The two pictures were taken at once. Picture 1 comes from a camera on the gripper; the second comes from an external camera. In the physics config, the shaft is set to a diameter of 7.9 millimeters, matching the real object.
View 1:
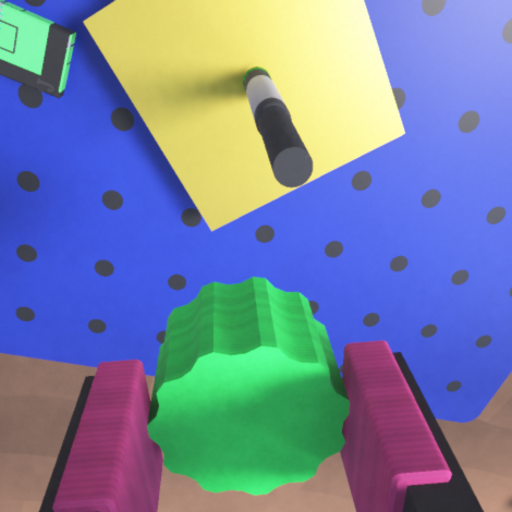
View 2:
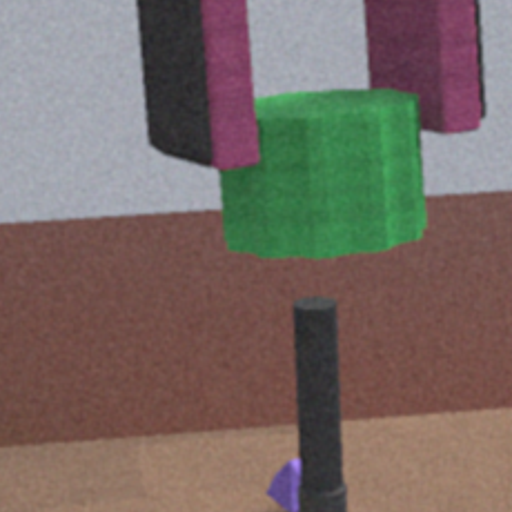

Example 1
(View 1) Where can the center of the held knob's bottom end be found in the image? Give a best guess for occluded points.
(244, 350)

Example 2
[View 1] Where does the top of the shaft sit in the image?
(293, 167)

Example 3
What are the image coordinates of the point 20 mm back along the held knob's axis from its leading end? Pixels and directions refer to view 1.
(250, 424)

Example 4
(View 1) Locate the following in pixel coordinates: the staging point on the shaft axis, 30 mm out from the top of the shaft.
(322, 236)

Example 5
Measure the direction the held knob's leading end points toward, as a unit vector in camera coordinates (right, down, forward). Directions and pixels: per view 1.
[-0.06, -0.54, 0.84]

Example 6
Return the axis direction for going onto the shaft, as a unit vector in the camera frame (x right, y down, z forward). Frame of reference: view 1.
[-0.08, -0.58, 0.81]

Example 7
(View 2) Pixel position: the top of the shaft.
(314, 302)

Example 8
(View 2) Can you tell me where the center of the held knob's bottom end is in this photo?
(324, 235)

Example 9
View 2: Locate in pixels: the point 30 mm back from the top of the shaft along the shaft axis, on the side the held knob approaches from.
(308, 136)

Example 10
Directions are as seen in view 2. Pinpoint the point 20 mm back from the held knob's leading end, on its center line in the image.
(315, 109)

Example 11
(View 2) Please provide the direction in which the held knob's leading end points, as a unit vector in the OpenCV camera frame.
[0.07, 0.99, 0.13]

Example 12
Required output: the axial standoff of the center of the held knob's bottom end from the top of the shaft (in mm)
20.0 mm

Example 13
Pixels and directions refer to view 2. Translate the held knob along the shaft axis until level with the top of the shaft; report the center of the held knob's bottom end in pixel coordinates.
(329, 357)

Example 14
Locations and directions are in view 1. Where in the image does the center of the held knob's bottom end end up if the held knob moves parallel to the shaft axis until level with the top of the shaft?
(238, 294)

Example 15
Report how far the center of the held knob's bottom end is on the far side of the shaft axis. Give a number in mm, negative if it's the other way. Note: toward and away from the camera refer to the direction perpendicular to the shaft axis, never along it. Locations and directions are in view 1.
+25.7

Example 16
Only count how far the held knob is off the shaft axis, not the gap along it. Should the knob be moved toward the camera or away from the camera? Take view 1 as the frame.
toward the camera

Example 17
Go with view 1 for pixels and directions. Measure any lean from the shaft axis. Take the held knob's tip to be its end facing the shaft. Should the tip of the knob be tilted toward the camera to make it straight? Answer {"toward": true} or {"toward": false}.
{"toward": true}

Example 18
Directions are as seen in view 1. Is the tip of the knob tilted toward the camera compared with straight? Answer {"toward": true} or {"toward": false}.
{"toward": false}

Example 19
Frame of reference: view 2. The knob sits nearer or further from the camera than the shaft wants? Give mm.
Nearer, 30.4 mm.

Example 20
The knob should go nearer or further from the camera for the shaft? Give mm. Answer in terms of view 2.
Further, 30.4 mm.
